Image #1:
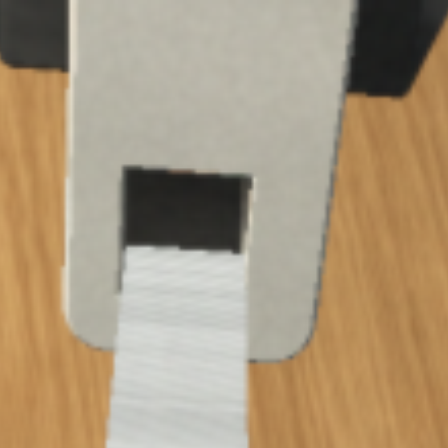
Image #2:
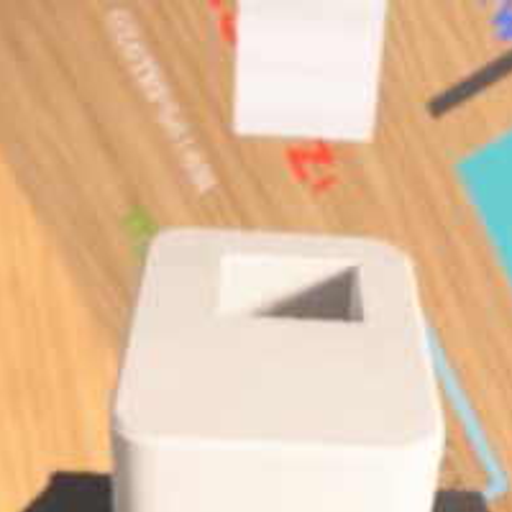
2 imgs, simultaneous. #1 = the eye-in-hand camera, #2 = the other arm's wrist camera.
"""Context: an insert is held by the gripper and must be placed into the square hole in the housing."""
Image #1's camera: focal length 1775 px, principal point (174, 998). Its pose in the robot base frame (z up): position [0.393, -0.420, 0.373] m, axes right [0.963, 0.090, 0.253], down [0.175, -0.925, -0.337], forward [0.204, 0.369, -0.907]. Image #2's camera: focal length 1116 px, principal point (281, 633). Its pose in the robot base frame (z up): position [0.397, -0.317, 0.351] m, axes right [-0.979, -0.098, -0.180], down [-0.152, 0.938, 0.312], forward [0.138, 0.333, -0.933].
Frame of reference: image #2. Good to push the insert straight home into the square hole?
Yes. It's lined up and straight, so push it straight in.
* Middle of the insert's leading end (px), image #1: (181, 306)
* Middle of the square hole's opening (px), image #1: (184, 236)
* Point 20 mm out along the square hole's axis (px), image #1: (179, 356)
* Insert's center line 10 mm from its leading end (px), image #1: (178, 369)
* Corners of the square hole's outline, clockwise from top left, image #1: (124, 168), (252, 178), (240, 302), (119, 292)
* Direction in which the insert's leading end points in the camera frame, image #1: [0.02, -0.72, 0.69]
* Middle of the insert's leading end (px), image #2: (302, 116)
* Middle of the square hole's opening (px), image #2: (291, 287)
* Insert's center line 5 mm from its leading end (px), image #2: (307, 32)
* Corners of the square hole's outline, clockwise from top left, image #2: (226, 255), (354, 262), (361, 321), (221, 313)
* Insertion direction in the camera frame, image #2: [-0.06, 0.74, 0.67]
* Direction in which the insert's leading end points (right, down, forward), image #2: [-0.06, 0.74, 0.67]
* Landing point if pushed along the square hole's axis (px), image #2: (291, 286)
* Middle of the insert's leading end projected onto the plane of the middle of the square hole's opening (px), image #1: (184, 239)
